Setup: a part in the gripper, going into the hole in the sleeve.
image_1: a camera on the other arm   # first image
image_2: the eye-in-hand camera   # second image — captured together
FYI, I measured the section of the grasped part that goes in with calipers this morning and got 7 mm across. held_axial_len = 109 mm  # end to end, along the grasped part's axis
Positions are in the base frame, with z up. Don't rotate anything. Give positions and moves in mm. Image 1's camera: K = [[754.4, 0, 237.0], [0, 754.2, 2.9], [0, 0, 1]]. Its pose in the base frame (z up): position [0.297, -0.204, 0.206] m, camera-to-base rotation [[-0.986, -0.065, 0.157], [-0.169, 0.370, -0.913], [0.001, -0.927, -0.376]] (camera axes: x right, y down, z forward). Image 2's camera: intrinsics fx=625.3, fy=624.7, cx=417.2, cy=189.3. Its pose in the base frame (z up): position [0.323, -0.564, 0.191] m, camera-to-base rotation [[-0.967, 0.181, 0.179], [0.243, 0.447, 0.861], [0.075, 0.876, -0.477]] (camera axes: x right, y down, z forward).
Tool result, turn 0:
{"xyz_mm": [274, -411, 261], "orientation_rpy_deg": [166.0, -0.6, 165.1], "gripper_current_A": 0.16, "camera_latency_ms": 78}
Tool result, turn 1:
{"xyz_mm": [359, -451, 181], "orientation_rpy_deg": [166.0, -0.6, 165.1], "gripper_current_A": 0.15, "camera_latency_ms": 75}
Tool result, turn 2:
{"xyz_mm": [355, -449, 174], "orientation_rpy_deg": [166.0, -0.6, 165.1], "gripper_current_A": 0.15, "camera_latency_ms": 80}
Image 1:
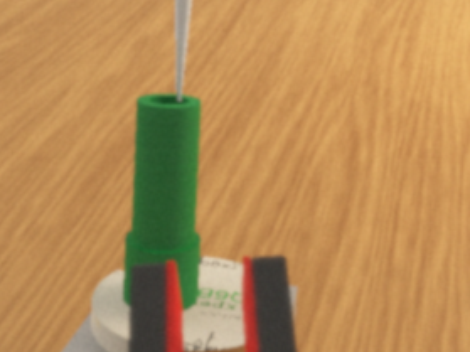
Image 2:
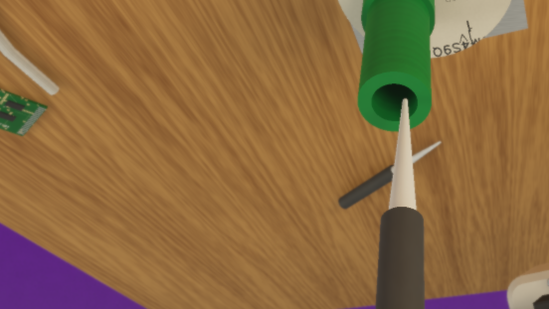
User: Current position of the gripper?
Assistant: [355, -449, 174]

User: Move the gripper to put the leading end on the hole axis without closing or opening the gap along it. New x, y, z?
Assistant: [358, -449, 174]

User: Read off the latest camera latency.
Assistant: 80 ms

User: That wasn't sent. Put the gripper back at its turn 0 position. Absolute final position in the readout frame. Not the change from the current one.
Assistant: [274, -411, 261]

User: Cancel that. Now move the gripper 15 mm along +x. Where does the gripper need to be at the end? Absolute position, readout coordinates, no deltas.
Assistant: [370, -449, 174]
